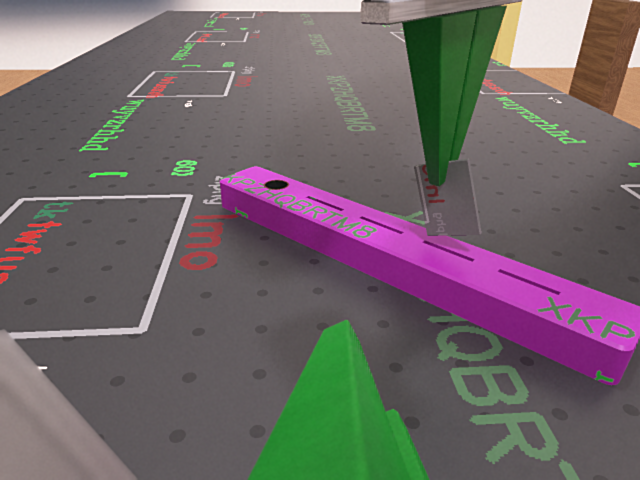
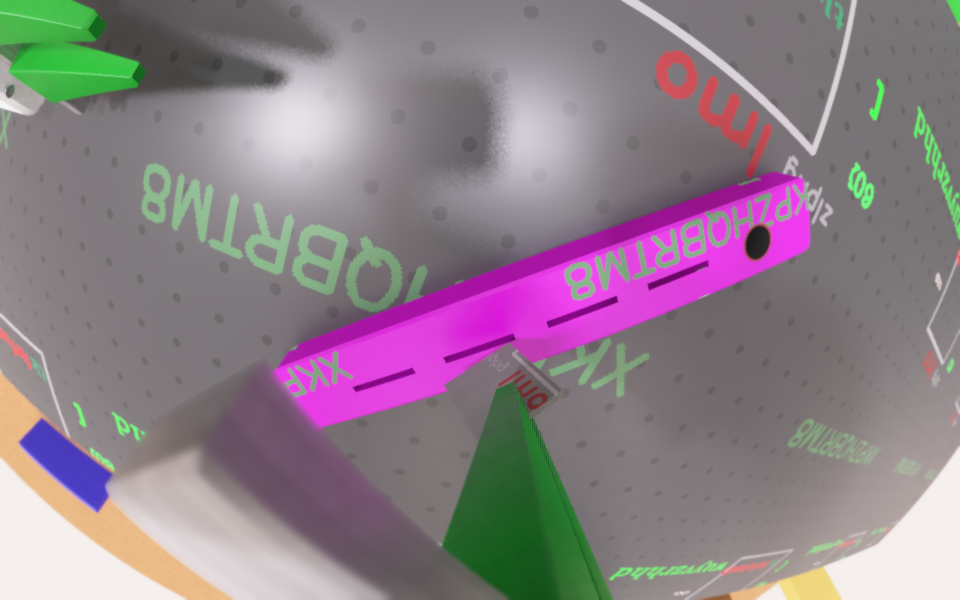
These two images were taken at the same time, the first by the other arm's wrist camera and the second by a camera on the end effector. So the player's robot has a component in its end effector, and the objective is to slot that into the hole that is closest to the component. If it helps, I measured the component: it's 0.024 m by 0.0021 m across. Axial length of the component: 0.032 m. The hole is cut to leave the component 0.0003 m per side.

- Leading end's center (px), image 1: (453, 234)
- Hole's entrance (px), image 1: (447, 250)
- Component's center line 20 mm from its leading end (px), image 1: (445, 190)
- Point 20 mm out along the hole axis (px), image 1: (454, 209)
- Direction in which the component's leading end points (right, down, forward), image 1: [0.24, 0.93, 0.27]
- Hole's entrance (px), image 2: (479, 348)
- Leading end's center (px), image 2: (477, 365)
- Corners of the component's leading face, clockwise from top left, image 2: (443, 384), (508, 342), (511, 347), (446, 389)
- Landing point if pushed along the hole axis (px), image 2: (477, 352)
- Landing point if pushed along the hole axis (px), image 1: (451, 250)
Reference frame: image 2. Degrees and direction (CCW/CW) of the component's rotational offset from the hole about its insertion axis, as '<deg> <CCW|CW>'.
5 CCW
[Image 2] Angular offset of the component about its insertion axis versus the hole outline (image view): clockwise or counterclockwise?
counterclockwise
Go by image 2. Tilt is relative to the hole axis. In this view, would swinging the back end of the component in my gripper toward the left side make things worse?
No
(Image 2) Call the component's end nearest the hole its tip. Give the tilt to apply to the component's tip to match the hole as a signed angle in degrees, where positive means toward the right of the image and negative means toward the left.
+19°
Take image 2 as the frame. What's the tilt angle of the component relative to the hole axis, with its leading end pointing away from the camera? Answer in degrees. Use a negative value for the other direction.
6
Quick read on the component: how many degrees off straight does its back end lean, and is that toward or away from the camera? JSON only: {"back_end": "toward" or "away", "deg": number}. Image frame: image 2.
{"back_end": "toward", "deg": 6}
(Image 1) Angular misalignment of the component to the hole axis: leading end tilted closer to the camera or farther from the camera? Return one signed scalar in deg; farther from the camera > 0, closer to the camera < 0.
-9
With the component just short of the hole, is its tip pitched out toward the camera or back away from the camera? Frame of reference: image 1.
Out toward the camera
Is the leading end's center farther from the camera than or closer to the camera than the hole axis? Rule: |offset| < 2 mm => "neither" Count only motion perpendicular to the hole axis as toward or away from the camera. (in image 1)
neither
